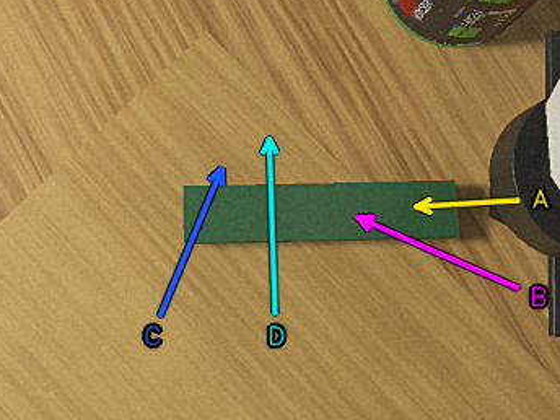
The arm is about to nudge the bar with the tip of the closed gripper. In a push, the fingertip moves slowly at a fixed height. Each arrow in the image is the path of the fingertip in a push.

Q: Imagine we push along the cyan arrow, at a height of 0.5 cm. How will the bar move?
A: It slides, and turns clockwise by about 45° (seen from above).
